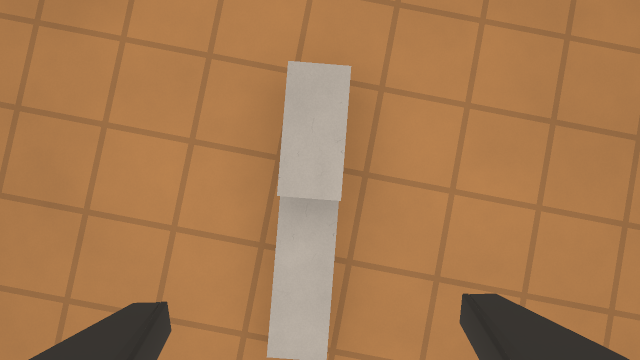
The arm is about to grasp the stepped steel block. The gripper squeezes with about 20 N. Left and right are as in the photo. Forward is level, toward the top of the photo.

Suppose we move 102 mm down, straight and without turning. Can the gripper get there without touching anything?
Yes.

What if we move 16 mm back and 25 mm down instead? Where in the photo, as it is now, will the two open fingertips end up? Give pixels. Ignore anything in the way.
(195, 343) and (435, 337)

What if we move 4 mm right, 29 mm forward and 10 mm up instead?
(171, 212) and (486, 205)

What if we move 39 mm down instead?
(206, 286) and (424, 281)

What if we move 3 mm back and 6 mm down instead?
(176, 321) and (453, 314)

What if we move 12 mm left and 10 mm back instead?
(127, 353) and (418, 345)

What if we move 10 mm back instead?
(169, 353) and (460, 345)
